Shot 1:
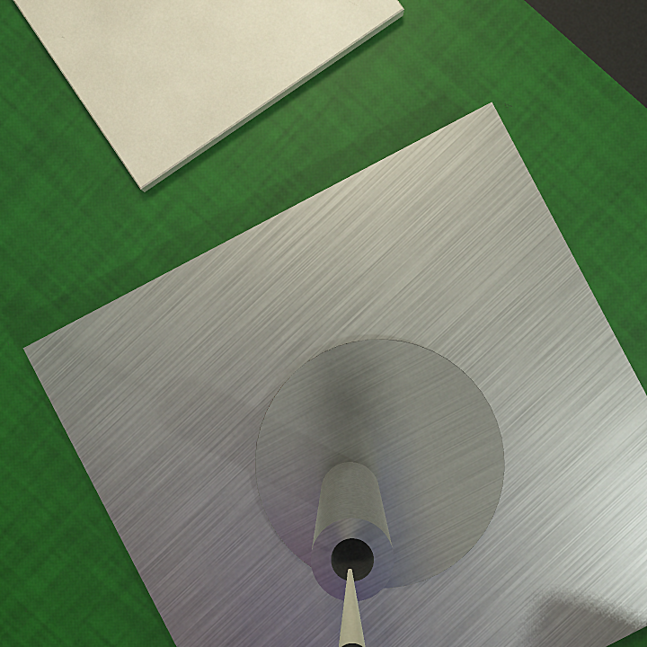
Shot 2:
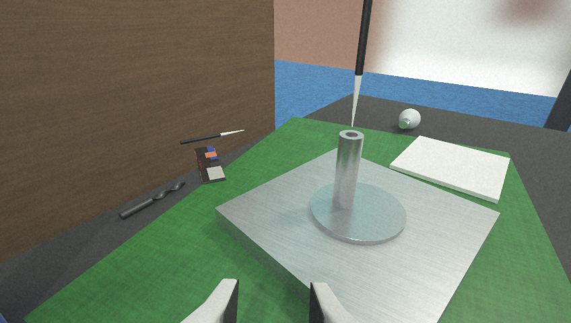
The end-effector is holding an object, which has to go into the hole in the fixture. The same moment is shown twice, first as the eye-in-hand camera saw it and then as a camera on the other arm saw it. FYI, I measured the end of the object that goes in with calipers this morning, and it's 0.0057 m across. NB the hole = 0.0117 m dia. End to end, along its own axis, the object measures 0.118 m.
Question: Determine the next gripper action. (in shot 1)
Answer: It's lined up and straight, so guide it straight in.
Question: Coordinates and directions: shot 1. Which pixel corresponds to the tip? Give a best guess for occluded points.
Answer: (349, 570)
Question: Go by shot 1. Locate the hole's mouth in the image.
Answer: (352, 559)
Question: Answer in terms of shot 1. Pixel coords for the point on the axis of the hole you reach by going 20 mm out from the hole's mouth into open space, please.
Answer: (353, 588)
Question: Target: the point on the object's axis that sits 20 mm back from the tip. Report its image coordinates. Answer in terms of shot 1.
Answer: (350, 602)
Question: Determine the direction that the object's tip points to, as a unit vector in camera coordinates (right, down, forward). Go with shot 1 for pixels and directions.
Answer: [0.02, 0.00, 1.00]
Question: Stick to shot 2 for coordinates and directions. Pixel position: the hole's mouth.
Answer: (351, 134)
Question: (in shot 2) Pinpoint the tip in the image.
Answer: (351, 126)
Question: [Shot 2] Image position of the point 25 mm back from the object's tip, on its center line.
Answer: (355, 99)
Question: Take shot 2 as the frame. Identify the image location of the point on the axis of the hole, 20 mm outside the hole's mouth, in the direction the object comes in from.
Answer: (354, 113)
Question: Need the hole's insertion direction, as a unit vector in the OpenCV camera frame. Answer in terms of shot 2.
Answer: [-0.01, 0.88, 0.48]
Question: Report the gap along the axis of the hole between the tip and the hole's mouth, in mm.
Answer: 7.7
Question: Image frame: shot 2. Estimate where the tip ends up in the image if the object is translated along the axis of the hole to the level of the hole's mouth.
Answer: (350, 134)
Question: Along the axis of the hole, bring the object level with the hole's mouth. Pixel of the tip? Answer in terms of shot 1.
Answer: (349, 560)
